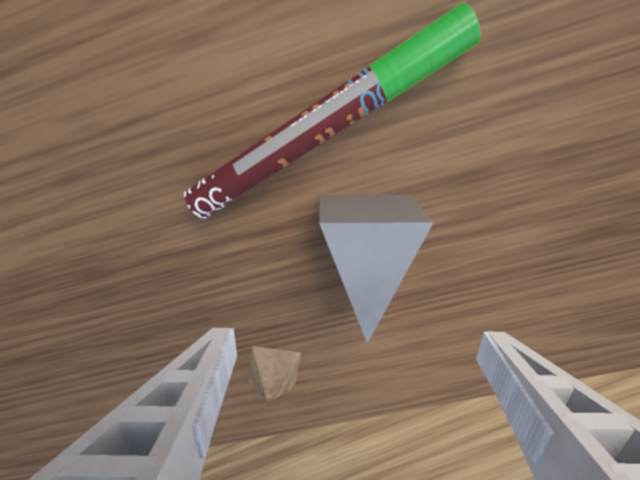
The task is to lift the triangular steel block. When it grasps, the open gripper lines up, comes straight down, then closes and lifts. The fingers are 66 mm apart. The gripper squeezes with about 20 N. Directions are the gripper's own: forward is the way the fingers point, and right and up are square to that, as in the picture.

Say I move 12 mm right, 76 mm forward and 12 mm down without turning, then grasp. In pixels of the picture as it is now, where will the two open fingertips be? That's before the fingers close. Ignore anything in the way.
(299, 252) and (432, 253)

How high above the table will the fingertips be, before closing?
16 mm

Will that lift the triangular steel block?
Yes.
